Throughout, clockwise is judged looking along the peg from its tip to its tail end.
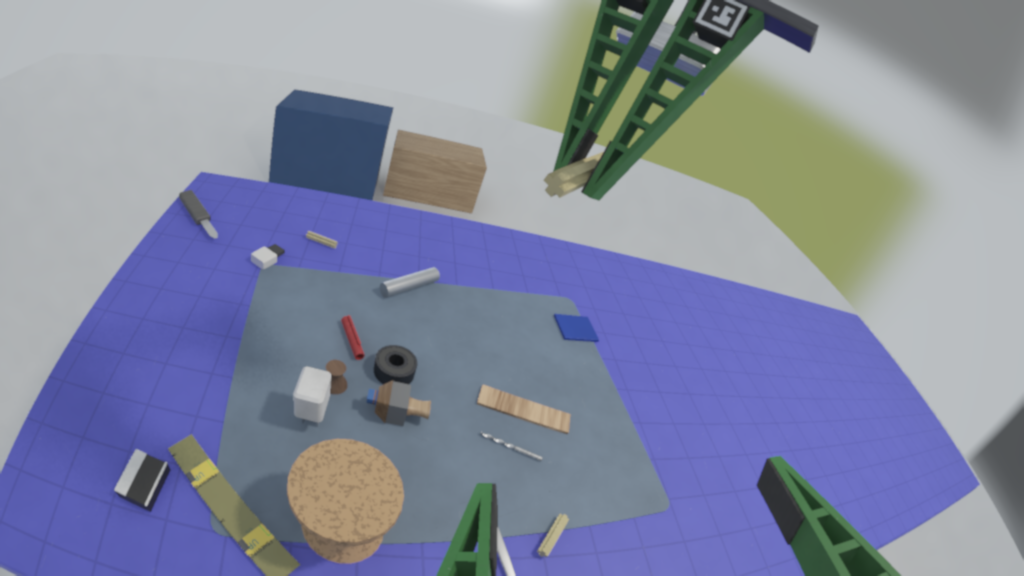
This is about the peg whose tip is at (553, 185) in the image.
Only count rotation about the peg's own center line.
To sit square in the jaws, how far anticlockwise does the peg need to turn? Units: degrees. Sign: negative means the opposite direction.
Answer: +18
